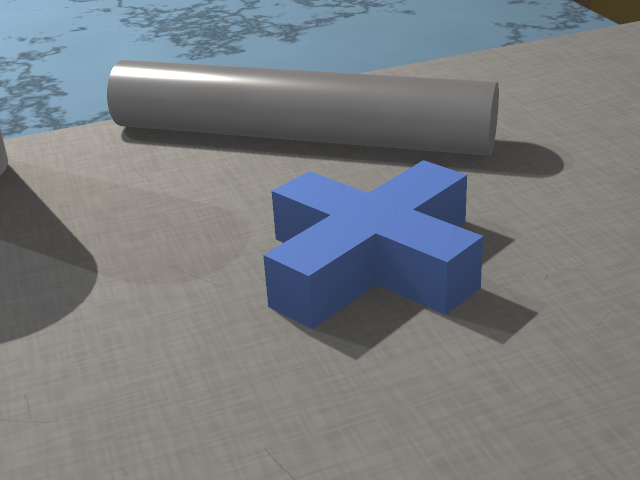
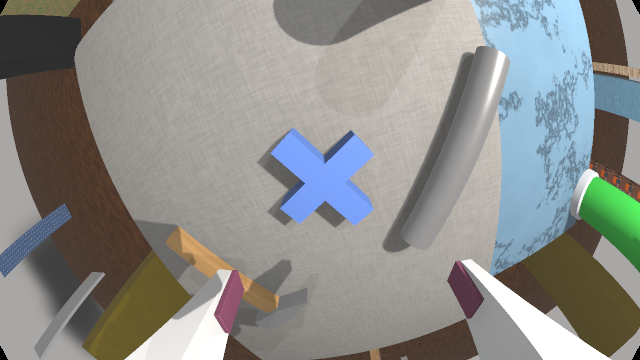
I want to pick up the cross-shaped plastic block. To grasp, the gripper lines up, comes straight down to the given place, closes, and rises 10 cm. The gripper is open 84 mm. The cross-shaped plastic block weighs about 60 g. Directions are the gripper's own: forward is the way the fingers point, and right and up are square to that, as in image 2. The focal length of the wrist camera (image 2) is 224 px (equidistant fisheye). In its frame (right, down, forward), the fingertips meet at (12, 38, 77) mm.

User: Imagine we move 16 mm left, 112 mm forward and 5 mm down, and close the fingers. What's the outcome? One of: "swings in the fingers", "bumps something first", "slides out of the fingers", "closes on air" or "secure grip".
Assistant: secure grip

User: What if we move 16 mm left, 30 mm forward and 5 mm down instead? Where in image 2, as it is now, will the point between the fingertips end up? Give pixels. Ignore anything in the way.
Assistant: (311, 244)

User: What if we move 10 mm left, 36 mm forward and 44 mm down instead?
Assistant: (325, 286)

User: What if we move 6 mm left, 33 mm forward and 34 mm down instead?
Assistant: (331, 278)

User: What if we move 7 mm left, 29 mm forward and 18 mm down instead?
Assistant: (330, 264)
